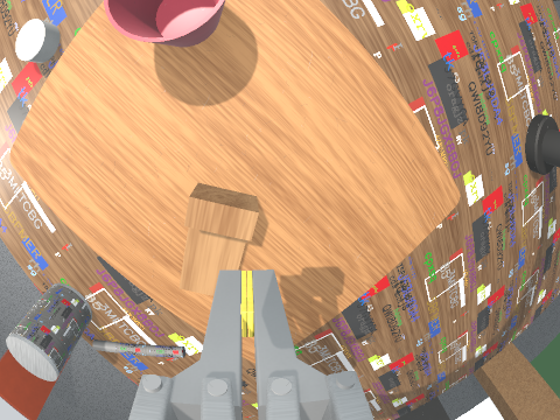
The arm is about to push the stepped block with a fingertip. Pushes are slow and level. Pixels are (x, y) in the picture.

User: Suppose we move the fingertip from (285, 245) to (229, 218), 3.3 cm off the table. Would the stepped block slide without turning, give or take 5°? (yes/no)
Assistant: no

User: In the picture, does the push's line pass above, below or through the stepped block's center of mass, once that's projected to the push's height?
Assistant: Above it

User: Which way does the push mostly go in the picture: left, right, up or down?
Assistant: left
